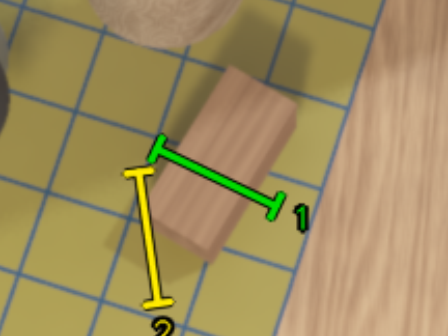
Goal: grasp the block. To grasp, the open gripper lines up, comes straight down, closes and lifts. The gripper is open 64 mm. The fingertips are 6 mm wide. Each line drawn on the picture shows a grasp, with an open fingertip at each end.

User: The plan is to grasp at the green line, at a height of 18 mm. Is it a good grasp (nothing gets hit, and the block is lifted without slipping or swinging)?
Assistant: Yes
